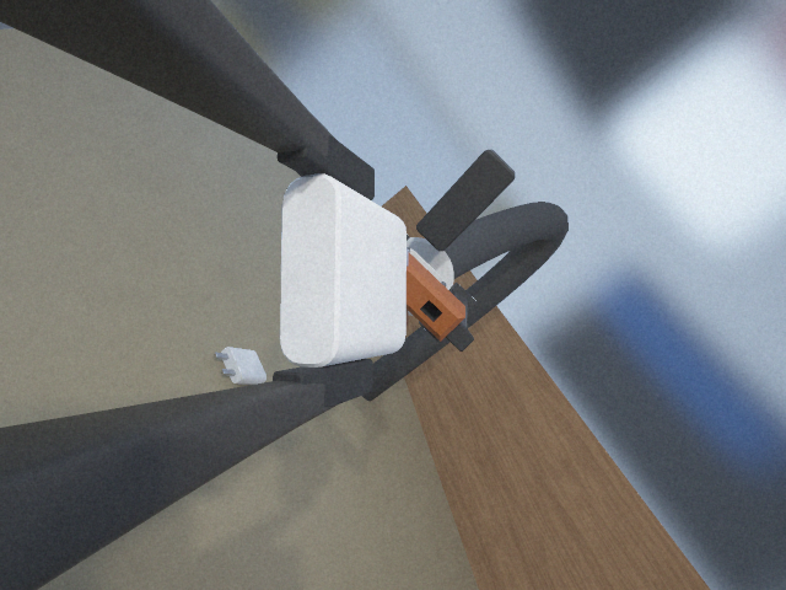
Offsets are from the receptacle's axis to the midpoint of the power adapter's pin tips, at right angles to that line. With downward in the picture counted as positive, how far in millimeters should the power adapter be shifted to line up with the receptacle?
+1.8 mm

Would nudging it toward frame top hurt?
Yes

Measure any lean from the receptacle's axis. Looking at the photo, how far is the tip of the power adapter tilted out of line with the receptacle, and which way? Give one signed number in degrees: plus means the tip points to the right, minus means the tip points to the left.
14°

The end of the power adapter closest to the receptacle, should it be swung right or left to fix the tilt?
It should be swung left.

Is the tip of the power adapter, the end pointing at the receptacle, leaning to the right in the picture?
Yes

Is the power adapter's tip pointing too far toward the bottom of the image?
Yes

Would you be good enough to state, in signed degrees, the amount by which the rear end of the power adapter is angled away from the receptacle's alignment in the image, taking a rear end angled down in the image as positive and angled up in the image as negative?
-13°

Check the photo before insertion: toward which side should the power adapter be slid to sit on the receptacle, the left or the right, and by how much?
The right, 2.0 mm

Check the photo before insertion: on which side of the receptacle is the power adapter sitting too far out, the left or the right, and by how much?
The left, 2.0 mm

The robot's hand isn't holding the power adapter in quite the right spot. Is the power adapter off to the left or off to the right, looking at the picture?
It's off to the left.

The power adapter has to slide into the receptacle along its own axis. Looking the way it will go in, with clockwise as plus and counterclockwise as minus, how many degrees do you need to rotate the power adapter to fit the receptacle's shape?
-44°
